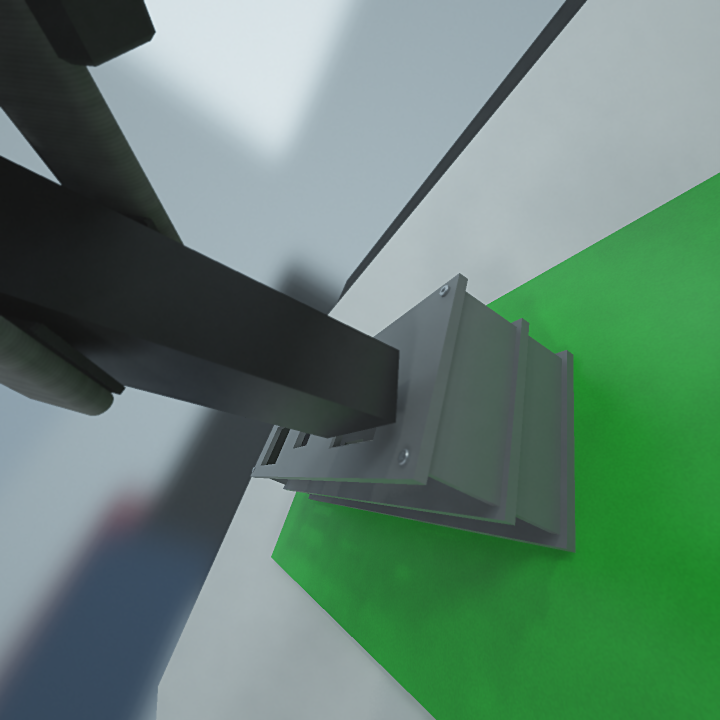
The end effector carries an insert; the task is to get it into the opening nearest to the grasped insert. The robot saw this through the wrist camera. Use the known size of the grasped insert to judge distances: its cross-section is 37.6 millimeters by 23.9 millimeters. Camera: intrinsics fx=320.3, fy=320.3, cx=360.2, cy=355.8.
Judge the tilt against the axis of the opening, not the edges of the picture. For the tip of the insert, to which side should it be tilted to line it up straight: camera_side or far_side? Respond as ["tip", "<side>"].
["tip", "camera_side"]
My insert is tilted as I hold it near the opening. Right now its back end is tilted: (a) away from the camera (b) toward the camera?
b
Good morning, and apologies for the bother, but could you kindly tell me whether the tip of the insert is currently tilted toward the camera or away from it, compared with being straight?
Away
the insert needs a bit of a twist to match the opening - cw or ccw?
cw
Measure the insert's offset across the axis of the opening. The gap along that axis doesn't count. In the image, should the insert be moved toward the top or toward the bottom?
Bottom
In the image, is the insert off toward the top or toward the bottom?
Top
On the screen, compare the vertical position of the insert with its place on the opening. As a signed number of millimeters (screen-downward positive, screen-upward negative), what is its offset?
-6 mm
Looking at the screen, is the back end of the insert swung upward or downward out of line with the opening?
downward
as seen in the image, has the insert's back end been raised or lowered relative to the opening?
it's been lowered.
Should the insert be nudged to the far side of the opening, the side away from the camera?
Yes
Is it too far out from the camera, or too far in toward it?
Too far in toward the camera, 17 mm.
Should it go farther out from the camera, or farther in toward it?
Farther out from the camera, 17 mm.
